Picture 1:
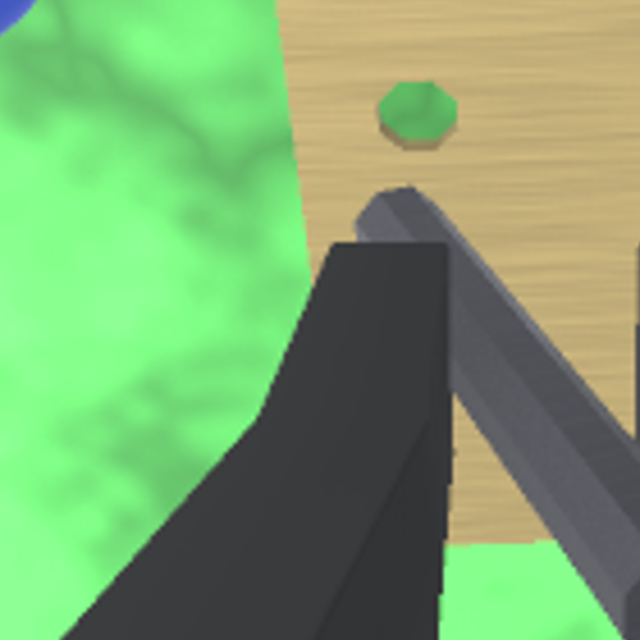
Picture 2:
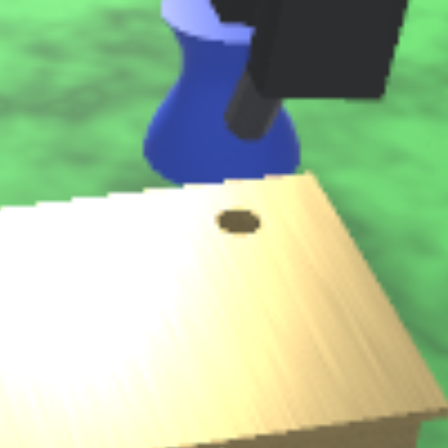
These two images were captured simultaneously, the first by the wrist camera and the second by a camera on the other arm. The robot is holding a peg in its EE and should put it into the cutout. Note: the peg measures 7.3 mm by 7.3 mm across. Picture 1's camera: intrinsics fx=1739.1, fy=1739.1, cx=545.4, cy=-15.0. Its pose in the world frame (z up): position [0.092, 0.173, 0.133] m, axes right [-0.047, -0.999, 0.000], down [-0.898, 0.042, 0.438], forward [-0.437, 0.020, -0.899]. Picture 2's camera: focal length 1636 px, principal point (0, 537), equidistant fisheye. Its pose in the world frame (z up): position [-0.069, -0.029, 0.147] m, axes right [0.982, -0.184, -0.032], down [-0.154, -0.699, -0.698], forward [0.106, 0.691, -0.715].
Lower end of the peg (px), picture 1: (396, 227)
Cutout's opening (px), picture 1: (417, 116)
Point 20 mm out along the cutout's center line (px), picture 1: (402, 234)
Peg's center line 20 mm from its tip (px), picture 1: (478, 334)
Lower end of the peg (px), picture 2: (246, 122)
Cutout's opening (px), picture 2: (238, 221)
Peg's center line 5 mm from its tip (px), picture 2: (255, 104)
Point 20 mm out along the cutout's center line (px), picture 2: (245, 121)
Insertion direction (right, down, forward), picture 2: [0.03, 0.70, 0.72]
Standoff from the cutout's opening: 19.4 mm
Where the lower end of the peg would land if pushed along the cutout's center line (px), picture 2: (239, 219)
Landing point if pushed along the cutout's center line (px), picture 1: (412, 113)
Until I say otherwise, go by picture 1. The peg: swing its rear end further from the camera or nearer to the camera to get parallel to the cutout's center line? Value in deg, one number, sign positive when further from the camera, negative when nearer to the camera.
12
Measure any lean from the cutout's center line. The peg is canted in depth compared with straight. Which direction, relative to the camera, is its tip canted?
Away from the camera
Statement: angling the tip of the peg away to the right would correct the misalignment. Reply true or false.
true
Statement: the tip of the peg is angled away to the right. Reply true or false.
false
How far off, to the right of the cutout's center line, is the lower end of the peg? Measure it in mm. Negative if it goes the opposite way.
-0.5
